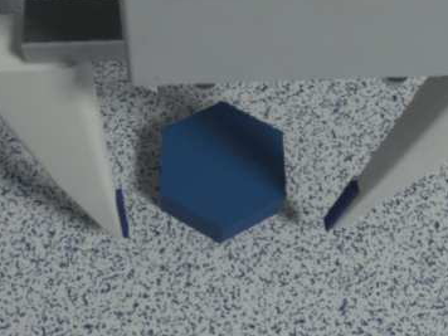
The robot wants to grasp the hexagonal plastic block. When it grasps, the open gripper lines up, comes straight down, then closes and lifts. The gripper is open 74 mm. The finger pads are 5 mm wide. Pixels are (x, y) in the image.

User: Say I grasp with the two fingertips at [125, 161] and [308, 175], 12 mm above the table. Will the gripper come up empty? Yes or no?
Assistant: No
